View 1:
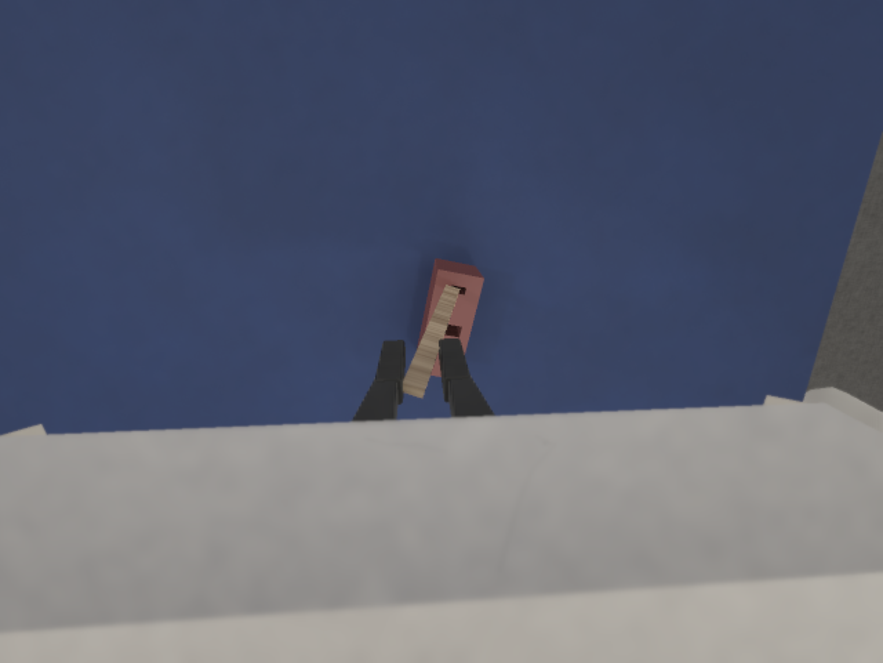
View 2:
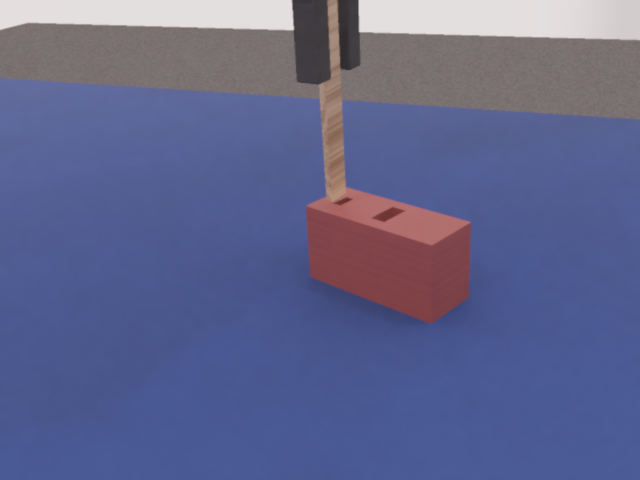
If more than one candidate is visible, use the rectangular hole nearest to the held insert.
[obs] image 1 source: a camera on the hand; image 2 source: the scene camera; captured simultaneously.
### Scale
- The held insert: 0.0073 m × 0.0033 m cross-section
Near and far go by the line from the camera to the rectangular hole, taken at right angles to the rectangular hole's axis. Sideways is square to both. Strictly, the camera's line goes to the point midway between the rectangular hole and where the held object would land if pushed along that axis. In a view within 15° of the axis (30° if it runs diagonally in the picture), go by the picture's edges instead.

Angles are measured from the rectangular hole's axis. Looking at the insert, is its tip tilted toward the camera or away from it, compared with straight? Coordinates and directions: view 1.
toward
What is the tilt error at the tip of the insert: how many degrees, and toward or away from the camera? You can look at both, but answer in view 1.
3° toward the camera
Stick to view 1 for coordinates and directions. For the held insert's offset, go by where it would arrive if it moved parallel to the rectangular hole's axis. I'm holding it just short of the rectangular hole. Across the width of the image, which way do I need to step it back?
To the right.
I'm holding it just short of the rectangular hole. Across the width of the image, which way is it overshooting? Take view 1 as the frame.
To the left.
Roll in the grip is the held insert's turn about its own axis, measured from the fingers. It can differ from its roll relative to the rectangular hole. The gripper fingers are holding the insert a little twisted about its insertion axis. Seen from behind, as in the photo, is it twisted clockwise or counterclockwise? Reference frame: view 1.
Clockwise
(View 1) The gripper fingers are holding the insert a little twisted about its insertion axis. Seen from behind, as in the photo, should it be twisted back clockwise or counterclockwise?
Counterclockwise
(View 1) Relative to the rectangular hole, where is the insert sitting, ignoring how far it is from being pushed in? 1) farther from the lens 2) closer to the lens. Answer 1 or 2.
2
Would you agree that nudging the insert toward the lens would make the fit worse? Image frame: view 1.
Yes
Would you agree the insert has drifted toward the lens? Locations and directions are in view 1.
Yes
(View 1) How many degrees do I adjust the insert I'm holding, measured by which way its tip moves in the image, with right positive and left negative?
-15°
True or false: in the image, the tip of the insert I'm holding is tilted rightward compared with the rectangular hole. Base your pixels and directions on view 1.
True
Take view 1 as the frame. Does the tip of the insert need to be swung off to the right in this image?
No.
